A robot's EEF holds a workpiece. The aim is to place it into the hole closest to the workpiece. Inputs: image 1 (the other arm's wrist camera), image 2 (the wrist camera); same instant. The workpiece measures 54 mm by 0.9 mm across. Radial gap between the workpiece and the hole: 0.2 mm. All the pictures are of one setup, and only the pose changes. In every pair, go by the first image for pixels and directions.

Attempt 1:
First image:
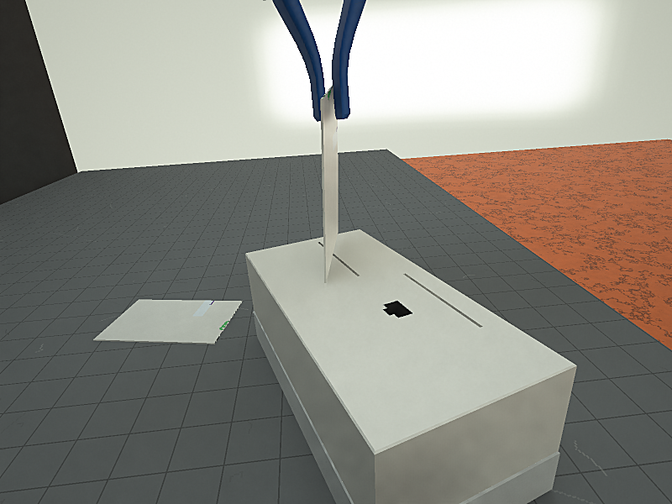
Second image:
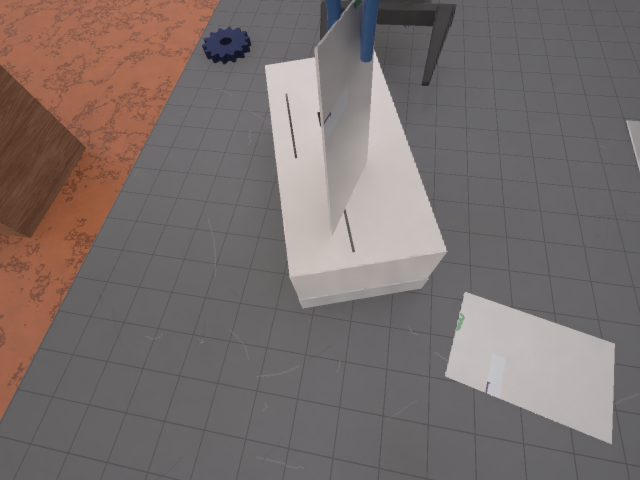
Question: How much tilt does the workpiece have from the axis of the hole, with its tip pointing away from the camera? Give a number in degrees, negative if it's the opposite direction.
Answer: 7

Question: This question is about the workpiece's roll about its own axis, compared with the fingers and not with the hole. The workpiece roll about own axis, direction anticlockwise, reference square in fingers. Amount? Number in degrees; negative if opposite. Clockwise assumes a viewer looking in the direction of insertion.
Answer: -20

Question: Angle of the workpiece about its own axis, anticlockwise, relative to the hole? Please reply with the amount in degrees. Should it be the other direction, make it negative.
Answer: -31

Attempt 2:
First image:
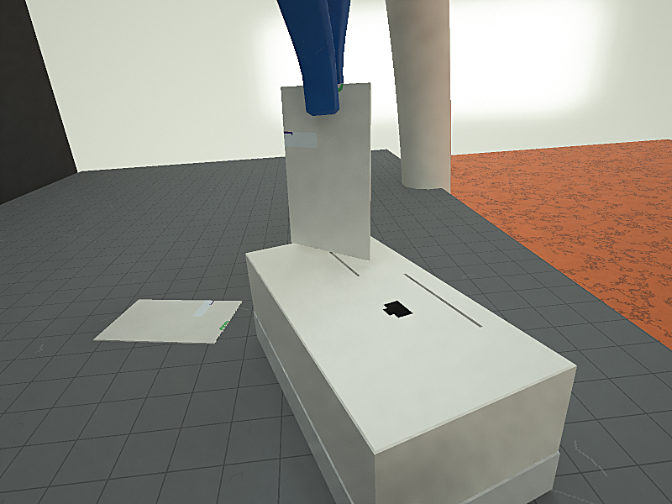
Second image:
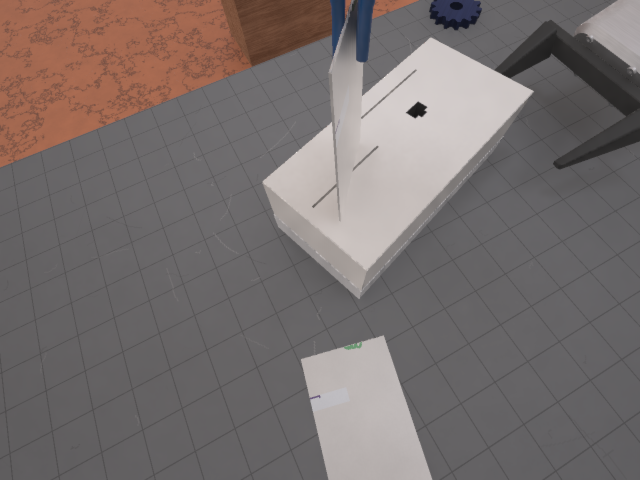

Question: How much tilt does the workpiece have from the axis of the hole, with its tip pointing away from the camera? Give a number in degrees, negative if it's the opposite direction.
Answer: -2

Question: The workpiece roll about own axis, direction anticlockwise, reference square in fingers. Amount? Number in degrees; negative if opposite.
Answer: -11

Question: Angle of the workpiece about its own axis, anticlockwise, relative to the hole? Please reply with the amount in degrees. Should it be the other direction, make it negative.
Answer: 30

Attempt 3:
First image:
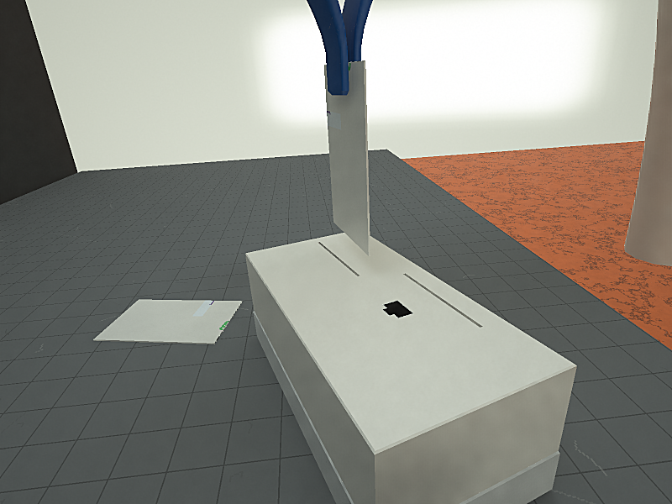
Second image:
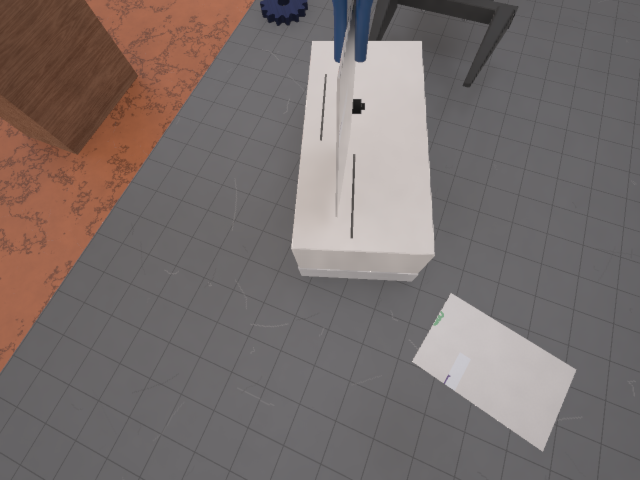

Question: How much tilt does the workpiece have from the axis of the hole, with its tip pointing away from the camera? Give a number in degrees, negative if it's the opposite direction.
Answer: 1

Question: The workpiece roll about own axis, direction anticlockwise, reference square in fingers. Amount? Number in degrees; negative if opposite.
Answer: -7

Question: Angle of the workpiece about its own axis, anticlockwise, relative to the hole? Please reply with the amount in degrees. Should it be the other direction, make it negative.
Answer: -6

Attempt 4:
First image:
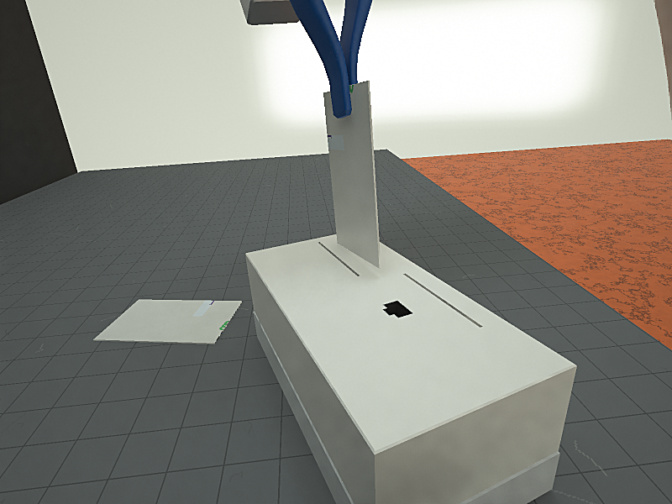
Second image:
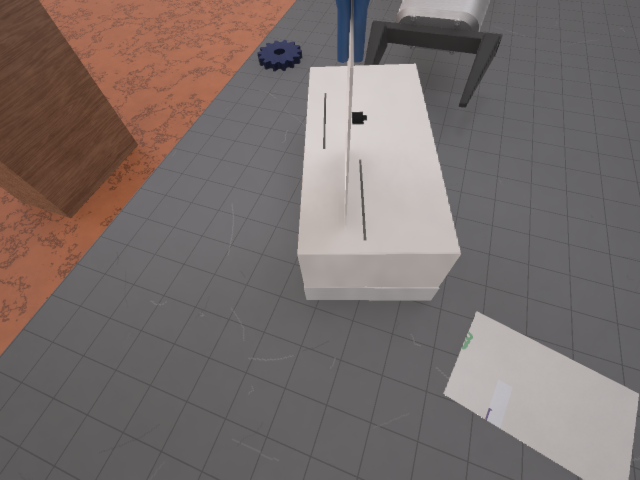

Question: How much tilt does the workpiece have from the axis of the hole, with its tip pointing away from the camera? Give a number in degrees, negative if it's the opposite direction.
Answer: -5

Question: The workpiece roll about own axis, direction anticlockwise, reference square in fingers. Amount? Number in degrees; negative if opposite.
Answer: 0

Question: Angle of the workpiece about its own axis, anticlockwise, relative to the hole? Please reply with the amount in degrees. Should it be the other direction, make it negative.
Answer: -1

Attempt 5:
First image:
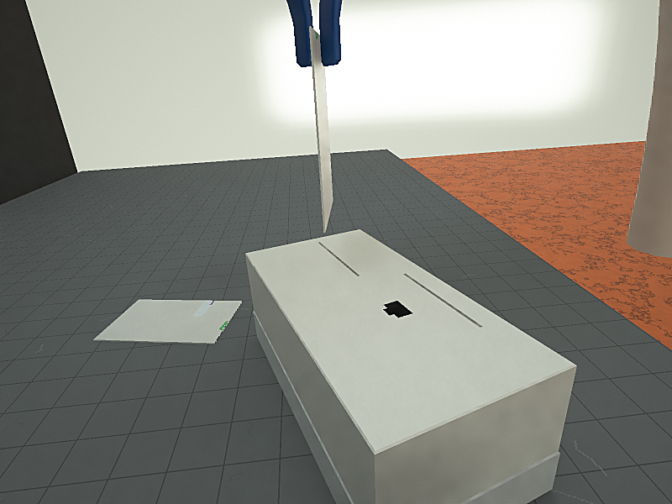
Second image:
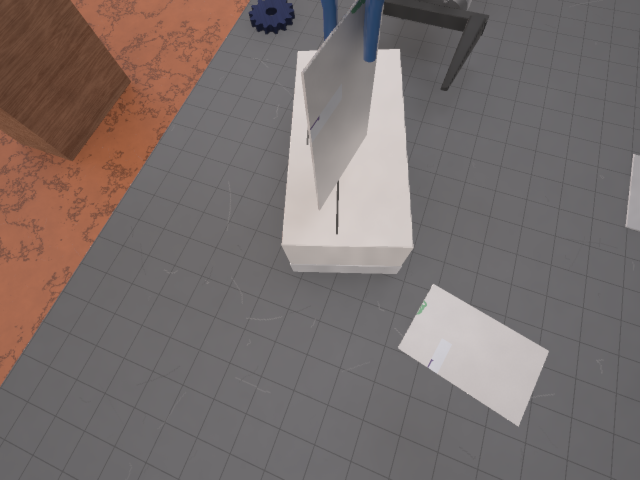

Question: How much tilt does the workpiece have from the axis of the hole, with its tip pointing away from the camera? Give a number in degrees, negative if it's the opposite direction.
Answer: 0

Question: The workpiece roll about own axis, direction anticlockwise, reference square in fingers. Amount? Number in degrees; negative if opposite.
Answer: -28

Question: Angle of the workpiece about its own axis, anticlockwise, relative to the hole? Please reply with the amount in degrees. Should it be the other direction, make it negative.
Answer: -28

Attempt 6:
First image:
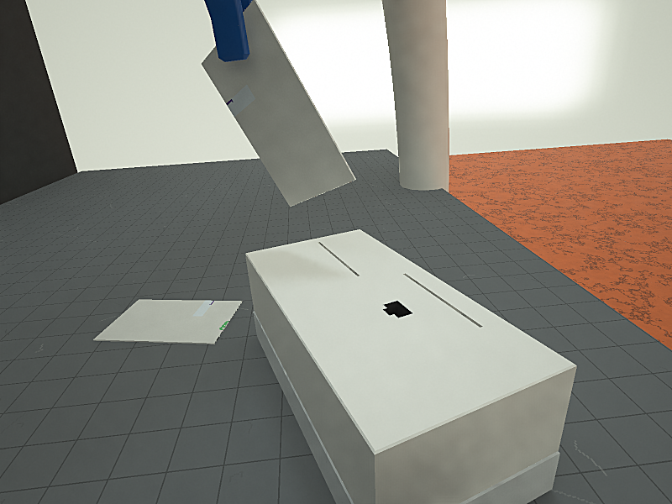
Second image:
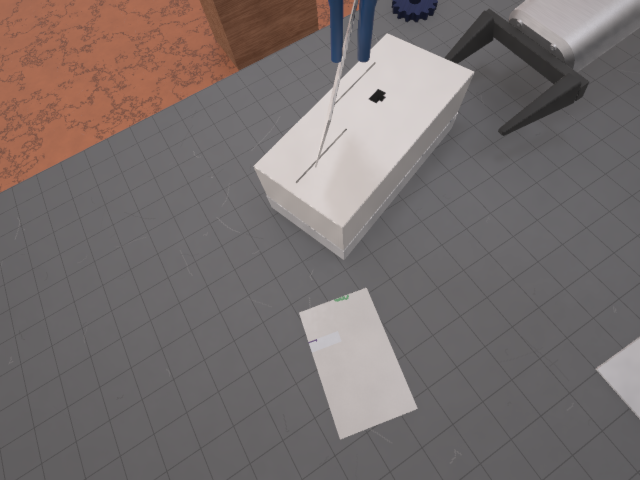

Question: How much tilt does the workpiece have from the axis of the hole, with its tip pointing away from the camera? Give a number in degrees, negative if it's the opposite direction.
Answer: -6

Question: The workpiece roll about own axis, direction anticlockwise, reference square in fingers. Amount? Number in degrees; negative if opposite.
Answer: -12

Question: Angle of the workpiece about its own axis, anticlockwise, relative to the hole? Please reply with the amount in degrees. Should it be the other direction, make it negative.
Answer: 26
